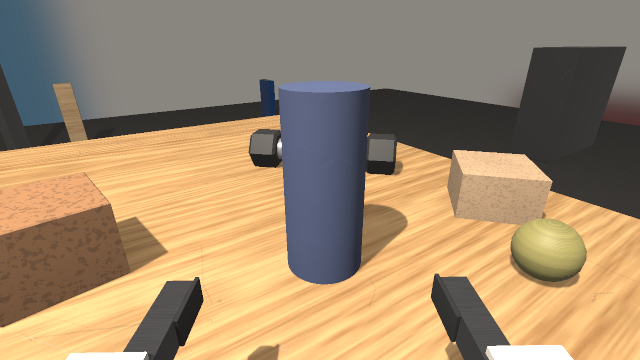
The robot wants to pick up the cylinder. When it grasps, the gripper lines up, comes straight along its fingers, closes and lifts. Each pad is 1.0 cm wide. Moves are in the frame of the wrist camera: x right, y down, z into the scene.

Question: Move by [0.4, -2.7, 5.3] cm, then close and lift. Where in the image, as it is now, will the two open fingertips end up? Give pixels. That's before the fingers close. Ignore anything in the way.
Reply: [247, 199] and [402, 197]

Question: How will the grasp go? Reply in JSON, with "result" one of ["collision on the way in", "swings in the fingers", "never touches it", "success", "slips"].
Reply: {"result": "never touches it"}

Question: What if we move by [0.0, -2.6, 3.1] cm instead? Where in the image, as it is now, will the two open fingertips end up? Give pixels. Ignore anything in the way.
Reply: [228, 205] and [407, 203]
